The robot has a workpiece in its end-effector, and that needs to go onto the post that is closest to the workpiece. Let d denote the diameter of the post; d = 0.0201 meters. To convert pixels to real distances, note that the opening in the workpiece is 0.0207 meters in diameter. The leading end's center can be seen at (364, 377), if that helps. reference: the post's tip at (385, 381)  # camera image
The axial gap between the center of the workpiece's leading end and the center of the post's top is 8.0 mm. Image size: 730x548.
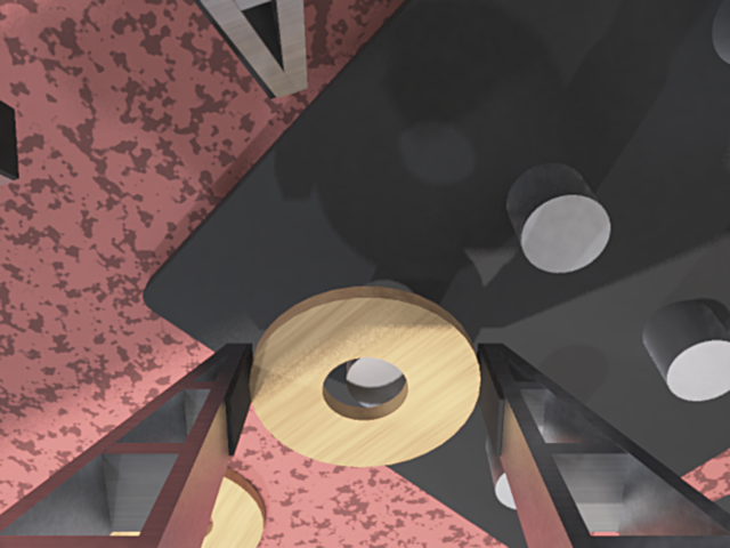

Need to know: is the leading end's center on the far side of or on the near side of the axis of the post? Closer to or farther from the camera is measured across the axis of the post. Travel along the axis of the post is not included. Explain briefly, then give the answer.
Leading end at (364, 377), post at (385, 381)
Gap along the axis ≈ 8.0 mm
Pushed straight on, it lands at (364, 356)
Its miss has a component of 25.7 px to the near side
Scale that way ≈ 3.02 px/mm
Offset = 25.7 / 3.02 = 8.5 mm
Final answer: Near side
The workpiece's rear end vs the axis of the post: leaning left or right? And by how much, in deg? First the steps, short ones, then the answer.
Leading end at (364, 377)
10 mm back along its center line: (366, 406)
If it were straight, that would be at (365, 405)
The difference has a component of 0.7 px right
At about 4.3 px/mm, that's 0.7 / 4.3 = 0.2 mm
Its rear end leans asin(0.2 / 10) = 1° that way, so its leading end points left
Final answer: 1 deg right
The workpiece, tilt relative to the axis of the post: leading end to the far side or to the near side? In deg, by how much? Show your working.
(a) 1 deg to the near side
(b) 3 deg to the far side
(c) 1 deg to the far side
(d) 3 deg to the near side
If it were straight, the workpiece would be seen about 40° from end-on
It's seen about 43° from end-on
Its rear end leans 43 - 40 = 3° to the far side, so its leading end points to the near side
Final answer: d
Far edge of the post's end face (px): (385, 410)
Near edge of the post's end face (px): (384, 351)
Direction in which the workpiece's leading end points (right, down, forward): [-0.03, -0.57, 0.82]
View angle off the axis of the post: 41 deg
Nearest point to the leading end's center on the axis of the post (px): (386, 402)
